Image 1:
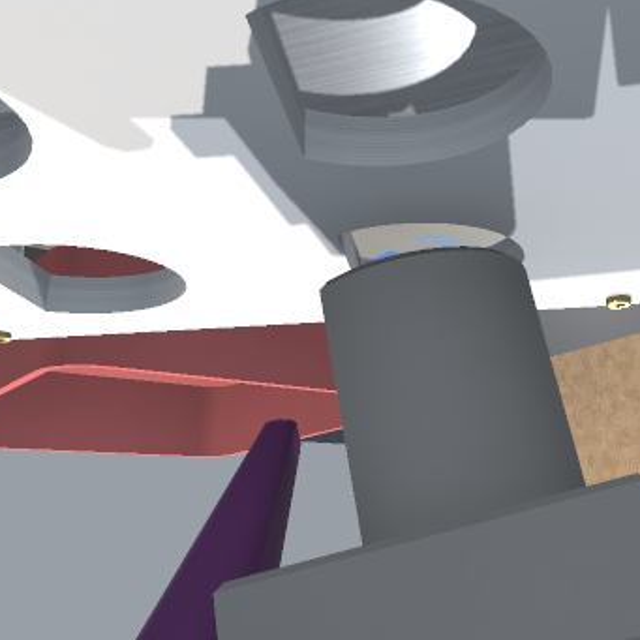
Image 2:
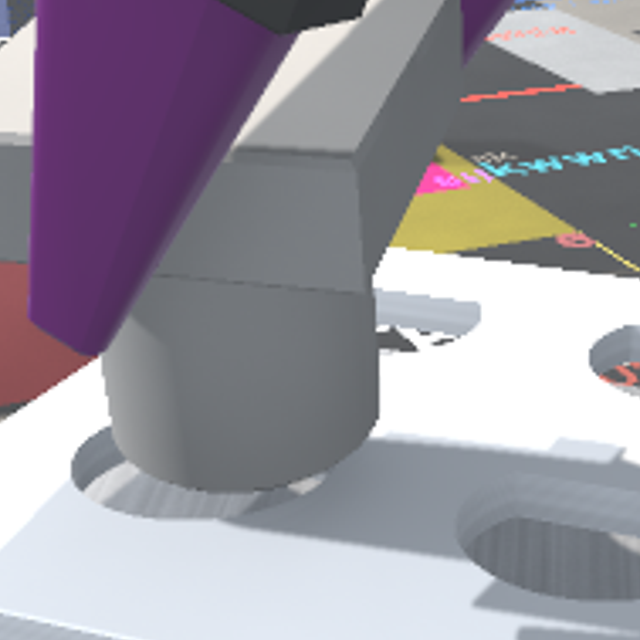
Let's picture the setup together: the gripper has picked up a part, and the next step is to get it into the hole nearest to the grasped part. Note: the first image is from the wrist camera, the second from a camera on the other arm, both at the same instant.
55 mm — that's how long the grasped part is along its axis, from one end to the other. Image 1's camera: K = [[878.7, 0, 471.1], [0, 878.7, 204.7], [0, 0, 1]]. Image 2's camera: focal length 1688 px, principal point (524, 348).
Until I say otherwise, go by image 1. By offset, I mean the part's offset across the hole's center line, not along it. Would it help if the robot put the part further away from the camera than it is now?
Yes
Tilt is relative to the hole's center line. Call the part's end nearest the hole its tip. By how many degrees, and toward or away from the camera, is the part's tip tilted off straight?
3 degrees, away from the camera.
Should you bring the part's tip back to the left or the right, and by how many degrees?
The right, 10°
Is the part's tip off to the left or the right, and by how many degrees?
The left, 10°
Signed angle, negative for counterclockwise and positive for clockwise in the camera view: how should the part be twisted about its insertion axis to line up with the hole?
9°
